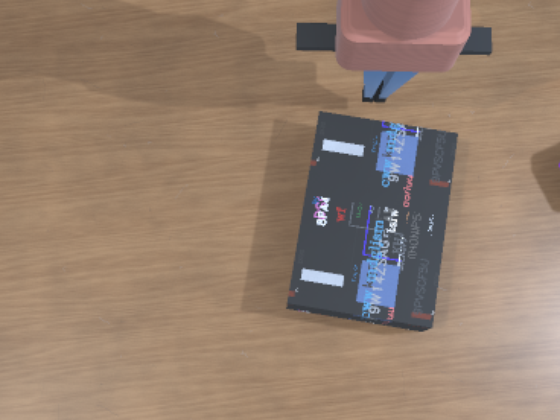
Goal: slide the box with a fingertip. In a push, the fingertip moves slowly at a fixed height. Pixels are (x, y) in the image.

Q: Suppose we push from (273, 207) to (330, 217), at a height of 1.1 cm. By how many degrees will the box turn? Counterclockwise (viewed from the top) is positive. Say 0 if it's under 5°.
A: 0
